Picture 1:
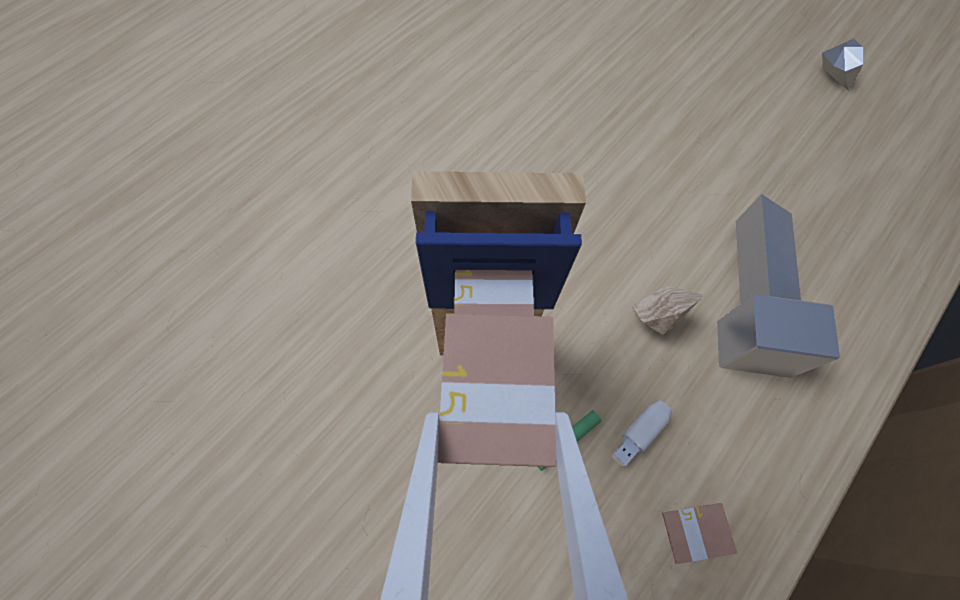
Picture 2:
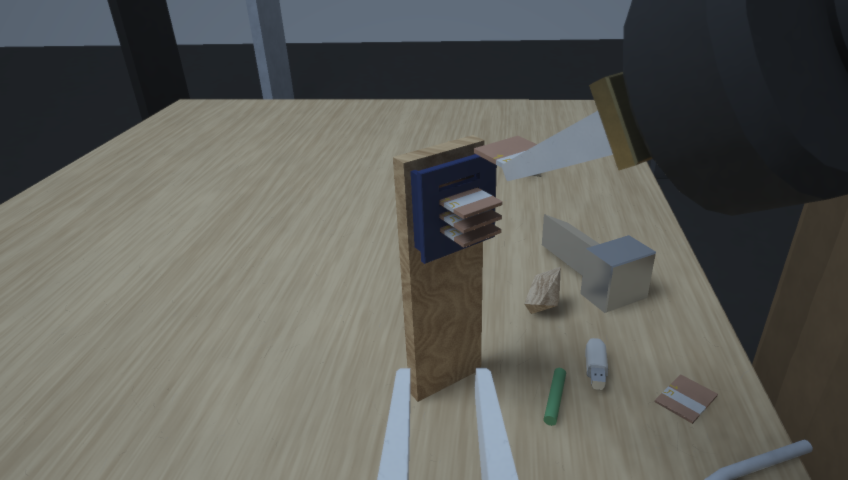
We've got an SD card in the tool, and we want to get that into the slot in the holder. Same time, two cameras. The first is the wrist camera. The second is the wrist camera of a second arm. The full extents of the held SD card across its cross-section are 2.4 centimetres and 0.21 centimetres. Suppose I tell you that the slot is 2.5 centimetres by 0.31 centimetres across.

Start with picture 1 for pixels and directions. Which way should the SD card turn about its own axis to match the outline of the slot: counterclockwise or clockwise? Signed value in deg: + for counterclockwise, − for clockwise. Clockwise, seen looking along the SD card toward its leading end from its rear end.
-1
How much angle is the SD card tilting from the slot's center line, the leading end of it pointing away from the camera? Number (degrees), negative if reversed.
-1
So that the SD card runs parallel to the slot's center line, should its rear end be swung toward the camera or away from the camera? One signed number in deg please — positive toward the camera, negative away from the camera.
1
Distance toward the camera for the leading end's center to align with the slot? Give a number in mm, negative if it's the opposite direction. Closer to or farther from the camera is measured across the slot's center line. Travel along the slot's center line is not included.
-28.5
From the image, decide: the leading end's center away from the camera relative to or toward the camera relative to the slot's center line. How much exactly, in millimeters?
28.5 mm toward
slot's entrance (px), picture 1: (494, 261)
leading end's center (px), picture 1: (499, 316)
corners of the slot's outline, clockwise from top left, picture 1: (452, 258), (537, 259), (535, 264), (453, 263)
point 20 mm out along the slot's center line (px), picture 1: (495, 324)
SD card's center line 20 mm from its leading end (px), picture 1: (497, 405)
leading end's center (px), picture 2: (496, 143)
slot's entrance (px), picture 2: (459, 182)
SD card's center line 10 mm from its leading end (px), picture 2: (510, 150)
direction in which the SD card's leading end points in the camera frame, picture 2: [-0.52, -0.42, 0.74]
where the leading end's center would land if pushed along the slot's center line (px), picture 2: (458, 127)
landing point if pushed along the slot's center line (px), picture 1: (497, 209)
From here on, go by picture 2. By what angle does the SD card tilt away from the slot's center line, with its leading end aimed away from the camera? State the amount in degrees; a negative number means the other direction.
1
